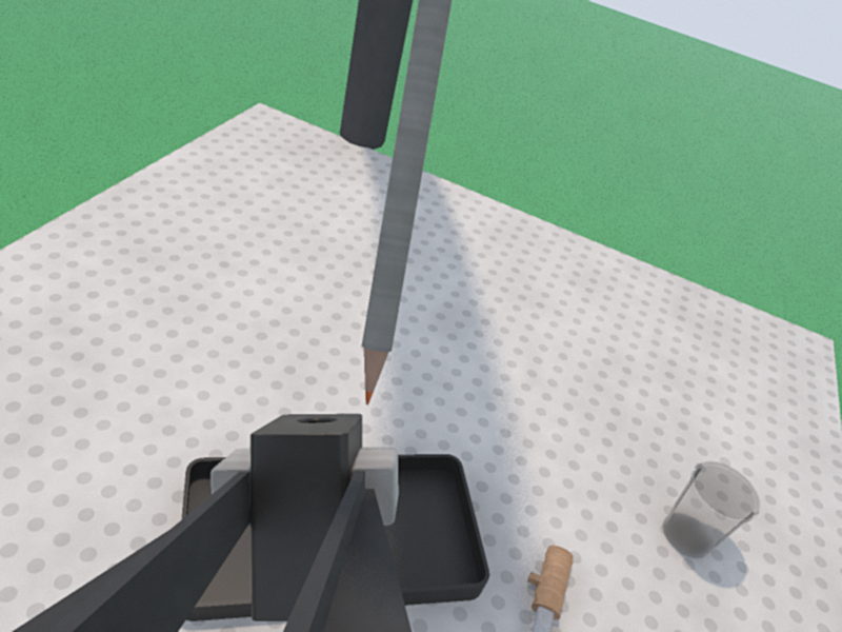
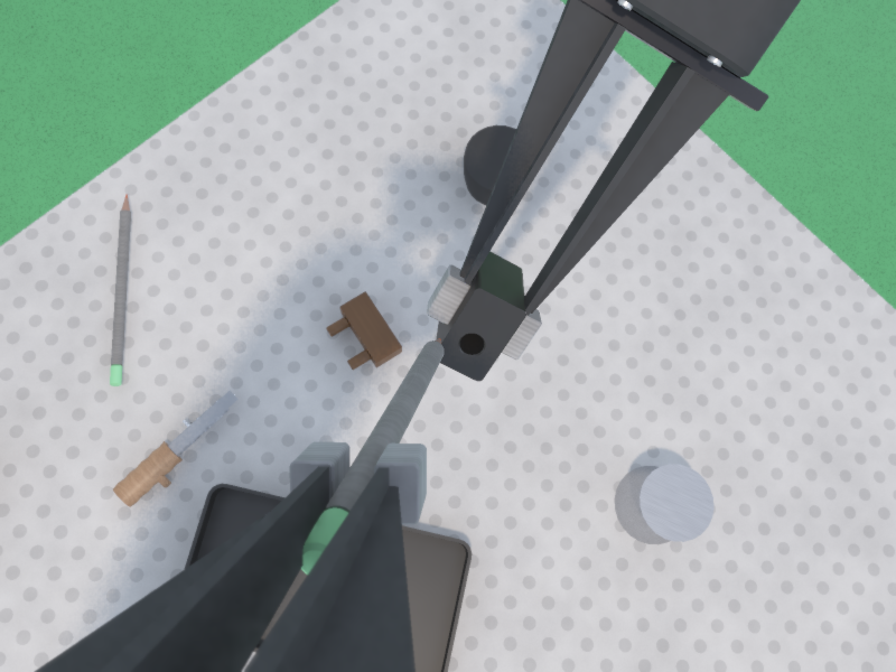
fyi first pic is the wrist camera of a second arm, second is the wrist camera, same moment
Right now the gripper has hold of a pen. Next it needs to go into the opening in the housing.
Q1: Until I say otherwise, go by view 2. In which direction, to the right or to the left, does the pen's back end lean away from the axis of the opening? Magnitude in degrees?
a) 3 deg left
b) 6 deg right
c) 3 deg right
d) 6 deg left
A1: d
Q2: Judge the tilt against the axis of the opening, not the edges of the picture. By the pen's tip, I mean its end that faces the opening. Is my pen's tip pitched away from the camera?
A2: Yes.
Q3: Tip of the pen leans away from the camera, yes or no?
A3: Yes
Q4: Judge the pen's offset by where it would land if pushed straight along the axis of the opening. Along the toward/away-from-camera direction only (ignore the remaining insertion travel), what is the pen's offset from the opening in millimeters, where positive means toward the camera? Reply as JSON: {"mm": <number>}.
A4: {"mm": 3.2}
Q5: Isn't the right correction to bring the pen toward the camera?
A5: No
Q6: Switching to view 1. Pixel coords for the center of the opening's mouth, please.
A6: [317, 420]
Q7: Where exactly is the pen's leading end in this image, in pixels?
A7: [367, 404]
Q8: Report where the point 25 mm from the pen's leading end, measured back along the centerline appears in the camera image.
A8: [383, 307]
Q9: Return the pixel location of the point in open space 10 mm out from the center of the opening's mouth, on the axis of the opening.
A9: [316, 379]
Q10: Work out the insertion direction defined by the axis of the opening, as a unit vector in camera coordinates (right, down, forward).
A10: [0.01, 1.00, -0.02]
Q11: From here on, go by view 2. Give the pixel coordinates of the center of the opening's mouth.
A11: [471, 345]
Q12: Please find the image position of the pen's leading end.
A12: [440, 339]
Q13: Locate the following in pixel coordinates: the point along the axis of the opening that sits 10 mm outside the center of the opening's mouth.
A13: [471, 358]
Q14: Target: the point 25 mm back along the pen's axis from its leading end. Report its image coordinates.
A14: [428, 360]
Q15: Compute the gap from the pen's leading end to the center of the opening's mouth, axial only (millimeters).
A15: 3.6
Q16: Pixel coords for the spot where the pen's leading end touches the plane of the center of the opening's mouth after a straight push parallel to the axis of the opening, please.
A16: [440, 334]
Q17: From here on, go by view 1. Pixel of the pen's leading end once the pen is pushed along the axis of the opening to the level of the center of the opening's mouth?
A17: [367, 418]
